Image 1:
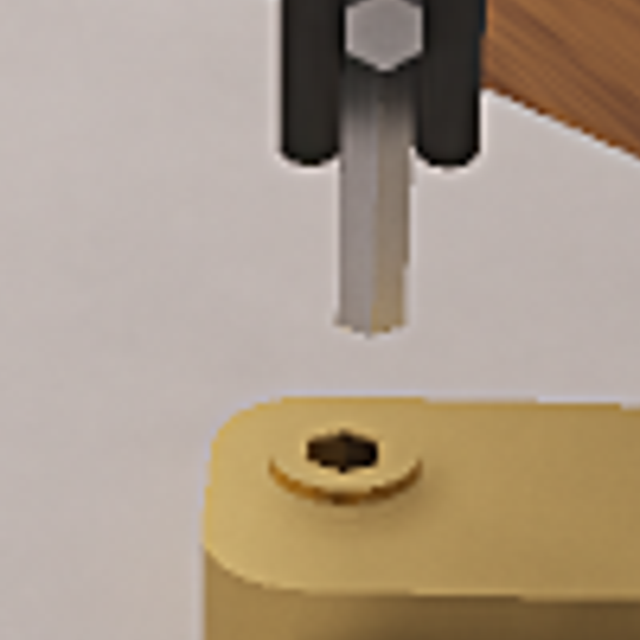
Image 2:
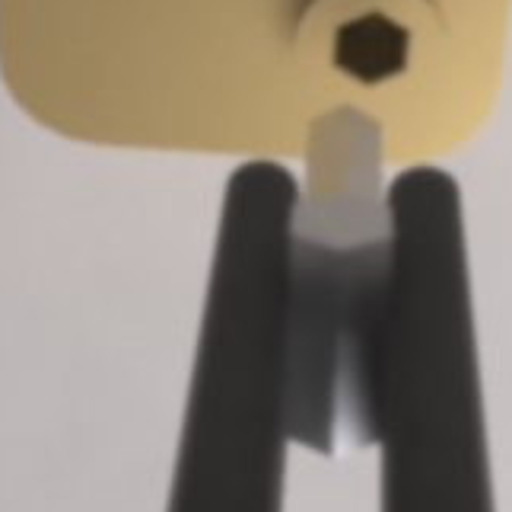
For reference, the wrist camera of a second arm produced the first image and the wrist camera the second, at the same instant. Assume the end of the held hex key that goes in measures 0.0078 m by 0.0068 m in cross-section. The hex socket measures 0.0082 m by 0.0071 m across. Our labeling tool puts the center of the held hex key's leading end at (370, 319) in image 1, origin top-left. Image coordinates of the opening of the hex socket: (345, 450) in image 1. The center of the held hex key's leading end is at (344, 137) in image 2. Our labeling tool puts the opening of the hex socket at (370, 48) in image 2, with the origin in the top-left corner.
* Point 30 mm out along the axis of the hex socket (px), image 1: (349, 180)
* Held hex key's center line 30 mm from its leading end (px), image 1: (379, 42)
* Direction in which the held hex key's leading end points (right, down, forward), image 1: [-0.03, 0.81, 0.58]
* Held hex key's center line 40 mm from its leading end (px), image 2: (335, 403)
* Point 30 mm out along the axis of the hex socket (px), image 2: (371, 211)
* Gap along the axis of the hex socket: 13.8 mm
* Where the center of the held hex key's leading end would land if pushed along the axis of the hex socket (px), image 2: (346, 69)
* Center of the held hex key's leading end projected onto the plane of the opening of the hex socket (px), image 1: (368, 439)
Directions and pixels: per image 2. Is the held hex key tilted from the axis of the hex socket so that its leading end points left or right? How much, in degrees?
0 degrees
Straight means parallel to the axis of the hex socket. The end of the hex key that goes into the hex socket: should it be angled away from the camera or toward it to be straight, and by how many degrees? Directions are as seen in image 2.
Toward the camera, 3°
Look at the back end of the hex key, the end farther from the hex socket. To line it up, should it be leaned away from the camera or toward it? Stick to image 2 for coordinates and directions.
Away
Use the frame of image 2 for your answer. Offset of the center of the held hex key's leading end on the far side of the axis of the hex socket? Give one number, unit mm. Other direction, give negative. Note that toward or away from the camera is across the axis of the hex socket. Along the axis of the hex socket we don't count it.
2.4
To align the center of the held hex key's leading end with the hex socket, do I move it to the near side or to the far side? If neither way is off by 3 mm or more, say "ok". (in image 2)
ok
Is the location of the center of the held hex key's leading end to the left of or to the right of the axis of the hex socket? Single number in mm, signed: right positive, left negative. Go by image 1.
2.3
